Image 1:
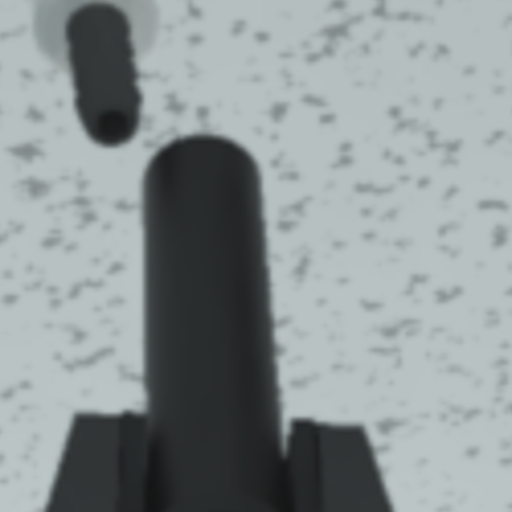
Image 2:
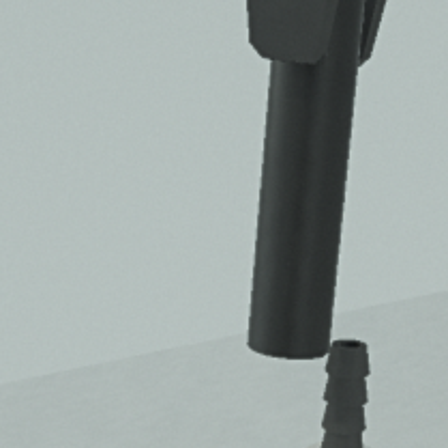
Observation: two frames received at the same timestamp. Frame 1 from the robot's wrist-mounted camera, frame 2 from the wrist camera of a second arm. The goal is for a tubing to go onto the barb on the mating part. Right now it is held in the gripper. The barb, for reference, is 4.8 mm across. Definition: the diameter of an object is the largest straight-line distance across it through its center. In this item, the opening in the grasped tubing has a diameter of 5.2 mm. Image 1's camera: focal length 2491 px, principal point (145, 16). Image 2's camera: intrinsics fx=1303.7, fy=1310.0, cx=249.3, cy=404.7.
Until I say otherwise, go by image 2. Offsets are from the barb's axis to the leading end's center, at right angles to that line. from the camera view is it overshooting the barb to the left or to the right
to the left

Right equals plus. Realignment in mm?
6 mm

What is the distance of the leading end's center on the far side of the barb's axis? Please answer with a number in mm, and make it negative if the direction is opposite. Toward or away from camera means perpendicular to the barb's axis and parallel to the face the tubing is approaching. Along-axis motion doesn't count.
-5

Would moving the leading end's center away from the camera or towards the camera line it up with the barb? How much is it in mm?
Away, 5 mm

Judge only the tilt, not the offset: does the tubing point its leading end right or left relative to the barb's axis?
Left

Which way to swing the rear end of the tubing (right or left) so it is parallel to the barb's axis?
Left

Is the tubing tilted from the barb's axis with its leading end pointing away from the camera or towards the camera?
Towards

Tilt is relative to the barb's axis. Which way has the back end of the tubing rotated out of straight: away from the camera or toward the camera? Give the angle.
Away from the camera, 5°

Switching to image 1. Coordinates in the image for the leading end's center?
(201, 181)

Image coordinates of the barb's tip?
(112, 125)

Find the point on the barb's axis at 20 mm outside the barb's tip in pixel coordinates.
(139, 305)

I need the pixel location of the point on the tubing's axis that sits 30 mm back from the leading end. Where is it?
(215, 467)

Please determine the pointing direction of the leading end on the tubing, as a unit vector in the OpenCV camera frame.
[-0.01, -0.51, 0.86]

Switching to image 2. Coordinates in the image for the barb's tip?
(349, 344)

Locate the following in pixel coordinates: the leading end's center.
(287, 350)

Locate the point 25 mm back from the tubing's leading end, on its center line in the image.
(311, 95)

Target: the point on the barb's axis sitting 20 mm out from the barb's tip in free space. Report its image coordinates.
(362, 150)

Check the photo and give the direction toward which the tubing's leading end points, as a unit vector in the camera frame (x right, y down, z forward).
[-0.08, 0.96, 0.27]

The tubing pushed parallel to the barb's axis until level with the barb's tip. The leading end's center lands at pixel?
(287, 354)

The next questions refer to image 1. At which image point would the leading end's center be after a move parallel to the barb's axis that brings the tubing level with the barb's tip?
(200, 177)
